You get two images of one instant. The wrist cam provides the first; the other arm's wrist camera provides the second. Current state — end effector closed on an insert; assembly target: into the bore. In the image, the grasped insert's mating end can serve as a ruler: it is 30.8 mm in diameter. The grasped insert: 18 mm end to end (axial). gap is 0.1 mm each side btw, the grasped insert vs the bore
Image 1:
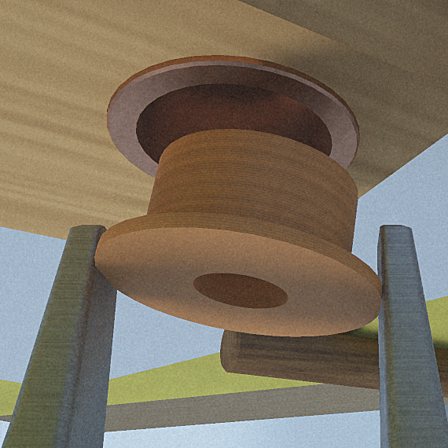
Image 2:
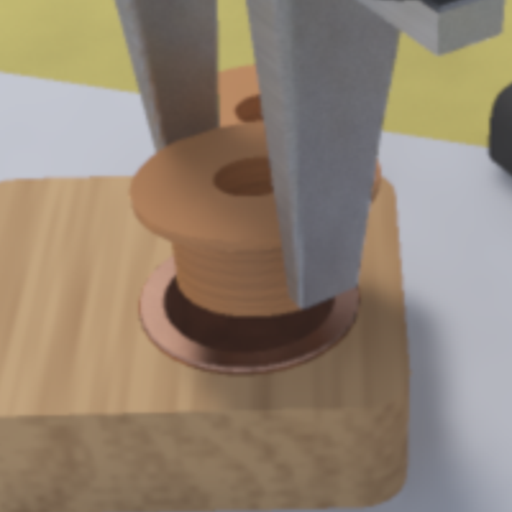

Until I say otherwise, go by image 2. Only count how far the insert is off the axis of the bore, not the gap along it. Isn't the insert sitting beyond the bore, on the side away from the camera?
No
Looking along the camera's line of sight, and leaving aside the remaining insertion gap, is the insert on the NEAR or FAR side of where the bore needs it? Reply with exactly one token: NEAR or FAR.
NEAR
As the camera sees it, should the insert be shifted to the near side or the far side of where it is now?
the far side
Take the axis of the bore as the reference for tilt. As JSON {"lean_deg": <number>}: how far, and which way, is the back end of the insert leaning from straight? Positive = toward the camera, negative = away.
{"lean_deg": -6.3}
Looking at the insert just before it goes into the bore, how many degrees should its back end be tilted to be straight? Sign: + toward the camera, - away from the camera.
+6.3°
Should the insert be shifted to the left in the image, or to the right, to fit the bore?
It should be shifted to the left.
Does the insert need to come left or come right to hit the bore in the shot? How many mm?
Left, 3.2 mm
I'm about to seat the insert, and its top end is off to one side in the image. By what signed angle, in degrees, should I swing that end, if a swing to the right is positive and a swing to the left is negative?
2.2°
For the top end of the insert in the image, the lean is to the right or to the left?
left
